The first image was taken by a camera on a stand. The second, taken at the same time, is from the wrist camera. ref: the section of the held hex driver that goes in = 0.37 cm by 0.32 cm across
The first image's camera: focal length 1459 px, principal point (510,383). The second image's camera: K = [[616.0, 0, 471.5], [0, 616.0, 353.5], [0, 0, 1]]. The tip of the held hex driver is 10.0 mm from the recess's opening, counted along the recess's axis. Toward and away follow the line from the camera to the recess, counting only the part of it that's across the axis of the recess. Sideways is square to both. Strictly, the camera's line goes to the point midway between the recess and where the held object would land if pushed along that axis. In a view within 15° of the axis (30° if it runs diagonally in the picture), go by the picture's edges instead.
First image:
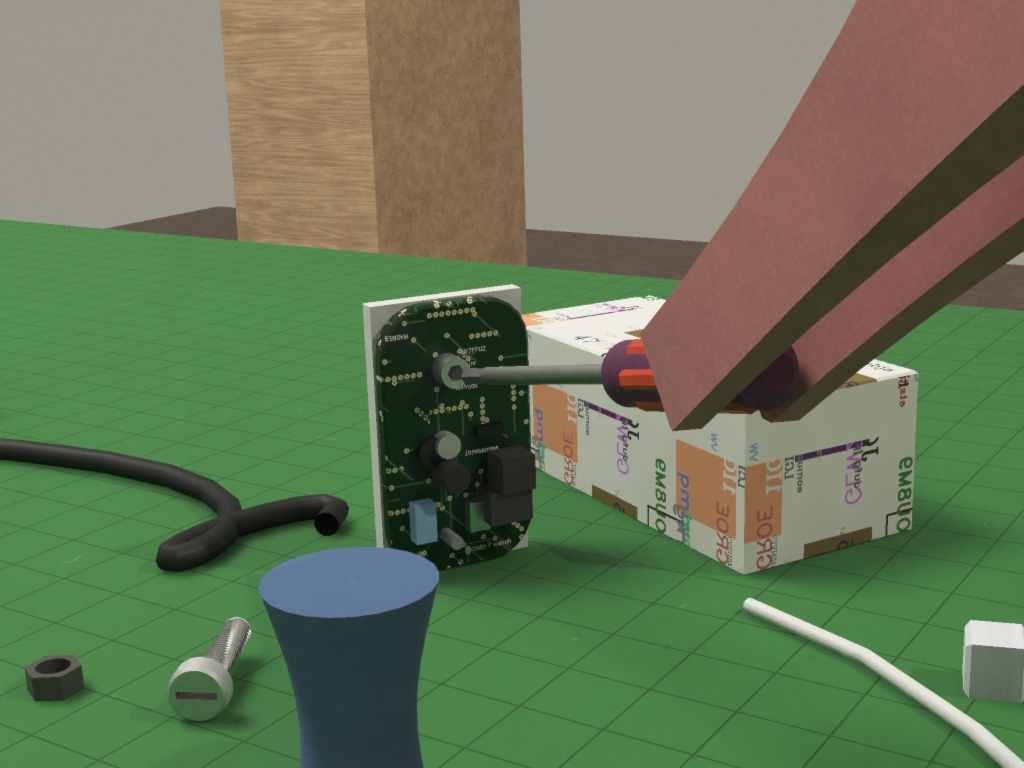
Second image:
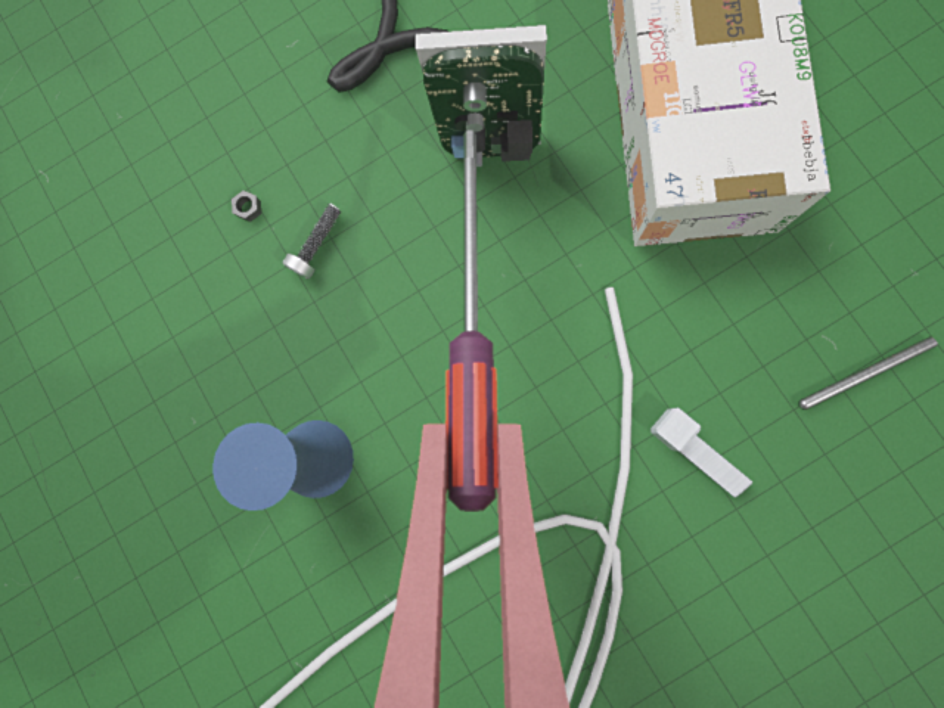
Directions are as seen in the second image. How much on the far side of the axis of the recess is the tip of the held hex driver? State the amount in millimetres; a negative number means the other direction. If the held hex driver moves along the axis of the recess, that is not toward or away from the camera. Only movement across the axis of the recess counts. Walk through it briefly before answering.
The second image: tip at (469,133), recess at (475,105)
The first image: tip at (468,376), recess at (455,373)
Let g be the gap along the axis, d the offset away from the second image's camera, and s the offset to the right in the second image
s ≈ -1.7 mm
In the second image it looks 7.9 mm out along the axis: 0.87 g + 0.49 d = 7.9
In the first image it looks -0.6 mm across the axis (down is positive): 0.88 d - 0.48 s = -0.6
Solving: g = 10.0 mm, d = -1.6 mm
Answer: -1.6
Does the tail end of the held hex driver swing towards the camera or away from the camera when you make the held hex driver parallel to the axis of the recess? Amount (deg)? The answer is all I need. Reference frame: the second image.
away, 13°
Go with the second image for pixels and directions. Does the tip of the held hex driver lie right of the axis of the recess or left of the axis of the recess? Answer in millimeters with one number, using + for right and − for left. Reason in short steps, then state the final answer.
Tip at (469,133), recess at (475,105)
Gap along the axis ≈ 10.0 mm
Pushed straight in, it lands at (469,102)
Its miss has a component of 5.7 px left
Scale that way ≈ 3.29 px/mm
Offset = 5.7 / 3.29 = 1.7 mm
Answer: -1.7
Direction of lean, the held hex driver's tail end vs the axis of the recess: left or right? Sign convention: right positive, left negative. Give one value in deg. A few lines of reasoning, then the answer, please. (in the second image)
Tip at (469,133)
50 mm back along its center line: (470,282)
If it were straight, that would be at (472,296)
The difference has a component of 1.3 px left
At about 3.55 px/mm, that's 1.3 / 3.55 = 0.4 mm
Its tail end leans asin(0.4 / 50) = 0° that way
Answer: 0
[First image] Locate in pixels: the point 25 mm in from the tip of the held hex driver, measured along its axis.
(519,375)
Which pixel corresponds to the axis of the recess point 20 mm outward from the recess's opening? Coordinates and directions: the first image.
(495,393)
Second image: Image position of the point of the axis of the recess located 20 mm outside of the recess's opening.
(476,167)
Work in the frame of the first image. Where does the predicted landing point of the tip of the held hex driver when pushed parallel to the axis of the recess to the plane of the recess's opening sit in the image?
(448,366)
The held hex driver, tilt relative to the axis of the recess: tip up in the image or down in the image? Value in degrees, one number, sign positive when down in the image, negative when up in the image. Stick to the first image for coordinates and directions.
+11
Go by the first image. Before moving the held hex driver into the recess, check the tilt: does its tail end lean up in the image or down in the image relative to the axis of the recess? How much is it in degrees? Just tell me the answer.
up, 11°
